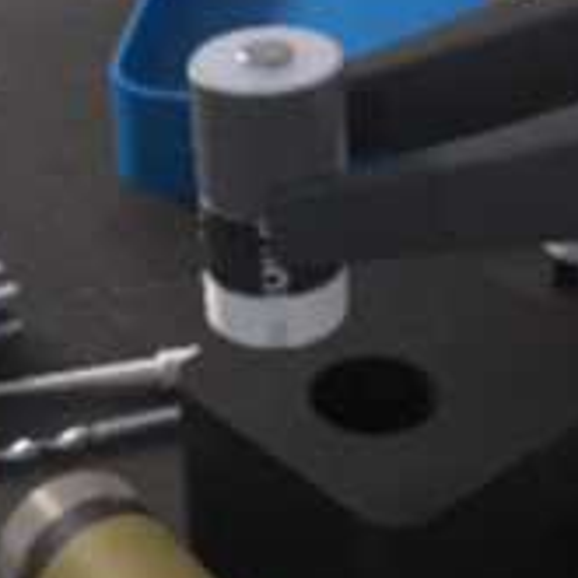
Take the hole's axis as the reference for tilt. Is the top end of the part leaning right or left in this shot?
Left.

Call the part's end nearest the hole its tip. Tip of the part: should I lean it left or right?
Left.

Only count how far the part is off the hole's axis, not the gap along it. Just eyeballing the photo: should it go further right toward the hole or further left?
It should go further right.

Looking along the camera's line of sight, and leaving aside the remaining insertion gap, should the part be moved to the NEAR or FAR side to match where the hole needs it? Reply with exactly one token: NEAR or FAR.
FAR

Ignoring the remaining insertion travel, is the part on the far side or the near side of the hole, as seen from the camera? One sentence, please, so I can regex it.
It is on the near side.

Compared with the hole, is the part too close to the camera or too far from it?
Too close
